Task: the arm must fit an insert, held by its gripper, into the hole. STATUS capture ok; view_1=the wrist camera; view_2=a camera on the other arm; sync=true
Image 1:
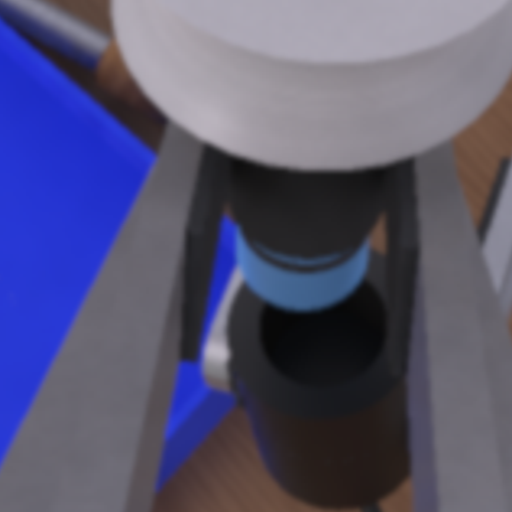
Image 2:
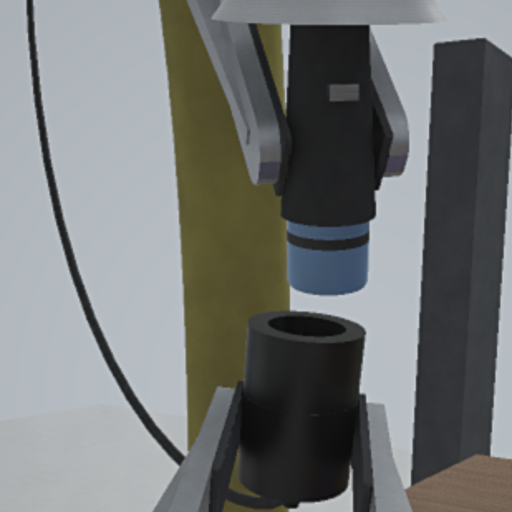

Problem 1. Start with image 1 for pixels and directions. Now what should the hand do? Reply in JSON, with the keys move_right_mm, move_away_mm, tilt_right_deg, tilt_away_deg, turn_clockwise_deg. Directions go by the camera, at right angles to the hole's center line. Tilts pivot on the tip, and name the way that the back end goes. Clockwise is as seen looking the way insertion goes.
{"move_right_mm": 0.9, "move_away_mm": -4.5, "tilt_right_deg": -8, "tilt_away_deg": -4, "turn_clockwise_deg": 0}

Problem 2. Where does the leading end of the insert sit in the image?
[302, 254]

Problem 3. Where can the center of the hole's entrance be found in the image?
[323, 325]

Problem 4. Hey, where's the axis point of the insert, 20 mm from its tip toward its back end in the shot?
[309, 148]

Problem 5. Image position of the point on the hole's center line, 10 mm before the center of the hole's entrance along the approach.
[316, 287]

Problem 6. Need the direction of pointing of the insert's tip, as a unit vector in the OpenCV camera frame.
[-0.08, 0.62, 0.78]

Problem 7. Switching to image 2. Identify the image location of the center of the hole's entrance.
[307, 325]

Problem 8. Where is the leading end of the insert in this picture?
[327, 282]

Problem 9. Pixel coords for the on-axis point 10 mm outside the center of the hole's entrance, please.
[311, 272]

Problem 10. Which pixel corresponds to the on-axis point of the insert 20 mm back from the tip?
[328, 169]

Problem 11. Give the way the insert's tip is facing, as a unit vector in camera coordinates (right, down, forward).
[-0.01, 0.89, 0.45]

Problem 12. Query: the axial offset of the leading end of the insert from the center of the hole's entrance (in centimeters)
0.92

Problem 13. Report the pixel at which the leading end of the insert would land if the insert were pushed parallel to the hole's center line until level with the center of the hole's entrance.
[322, 332]

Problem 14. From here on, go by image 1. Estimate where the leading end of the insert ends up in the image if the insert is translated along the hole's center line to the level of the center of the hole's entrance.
[309, 290]
